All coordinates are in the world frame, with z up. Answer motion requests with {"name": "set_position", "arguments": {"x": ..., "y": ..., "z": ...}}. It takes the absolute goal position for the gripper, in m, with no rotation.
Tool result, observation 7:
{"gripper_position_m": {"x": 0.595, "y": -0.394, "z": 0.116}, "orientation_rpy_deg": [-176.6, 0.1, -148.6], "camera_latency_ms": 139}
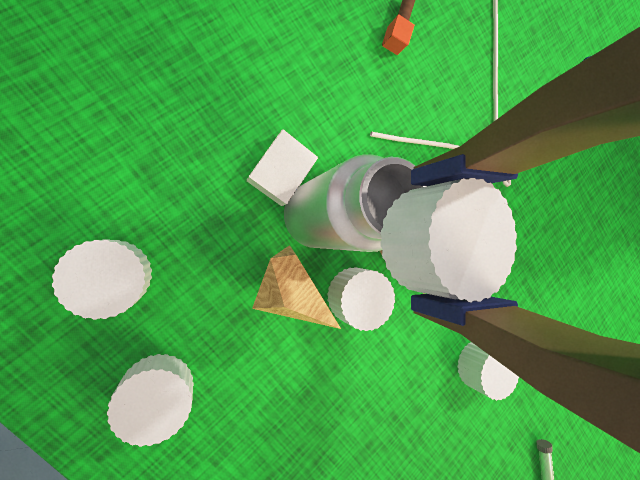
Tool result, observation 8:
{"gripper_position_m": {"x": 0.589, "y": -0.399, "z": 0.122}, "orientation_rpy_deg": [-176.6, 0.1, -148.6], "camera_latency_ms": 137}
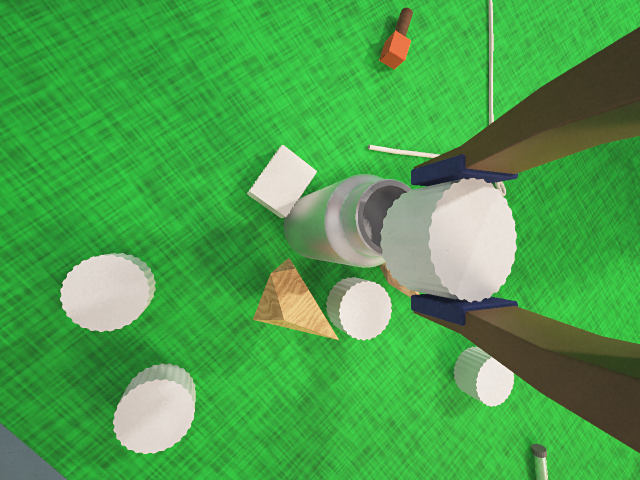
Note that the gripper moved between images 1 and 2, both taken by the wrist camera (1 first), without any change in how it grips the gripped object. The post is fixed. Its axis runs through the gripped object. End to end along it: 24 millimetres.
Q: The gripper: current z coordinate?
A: 0.122 m
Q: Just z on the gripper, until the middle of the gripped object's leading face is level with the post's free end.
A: {"name": "set_position", "arguments": {"x": 0.589, "y": -0.399, "z": 0.108}}
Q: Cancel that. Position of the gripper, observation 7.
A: {"x": 0.595, "y": -0.394, "z": 0.116}
